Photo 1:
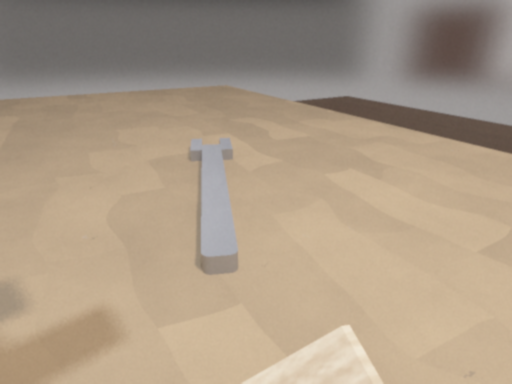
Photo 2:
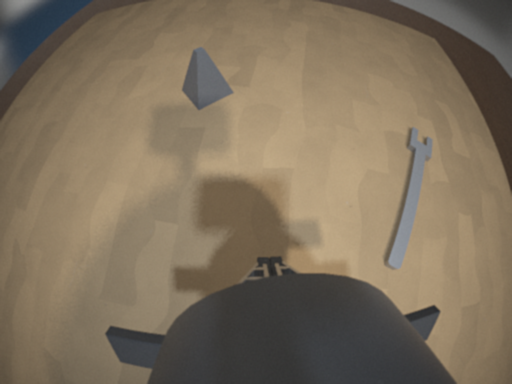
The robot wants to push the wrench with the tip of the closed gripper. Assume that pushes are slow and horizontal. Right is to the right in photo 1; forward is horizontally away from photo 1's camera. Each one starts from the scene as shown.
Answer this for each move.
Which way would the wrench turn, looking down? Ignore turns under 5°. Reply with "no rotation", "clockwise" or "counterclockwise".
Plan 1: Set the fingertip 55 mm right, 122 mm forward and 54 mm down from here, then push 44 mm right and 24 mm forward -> counterclockwise
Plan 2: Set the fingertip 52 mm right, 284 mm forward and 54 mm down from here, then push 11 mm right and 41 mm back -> no rotation
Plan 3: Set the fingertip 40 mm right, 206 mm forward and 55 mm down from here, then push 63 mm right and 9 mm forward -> clockwise
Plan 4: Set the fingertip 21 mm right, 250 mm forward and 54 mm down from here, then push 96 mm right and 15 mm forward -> clockwise
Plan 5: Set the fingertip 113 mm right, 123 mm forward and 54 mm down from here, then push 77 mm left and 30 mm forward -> clockwise
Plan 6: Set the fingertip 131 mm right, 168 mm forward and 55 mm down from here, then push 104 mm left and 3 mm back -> clockwise
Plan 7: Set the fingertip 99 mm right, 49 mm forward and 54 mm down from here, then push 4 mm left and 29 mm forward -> no rotation
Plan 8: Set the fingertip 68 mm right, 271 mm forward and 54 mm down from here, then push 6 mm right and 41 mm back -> no rotation
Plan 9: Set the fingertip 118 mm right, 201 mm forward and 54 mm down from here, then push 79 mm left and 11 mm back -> counterclockwise
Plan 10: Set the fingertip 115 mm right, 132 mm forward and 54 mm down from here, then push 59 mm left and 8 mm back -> clockwise
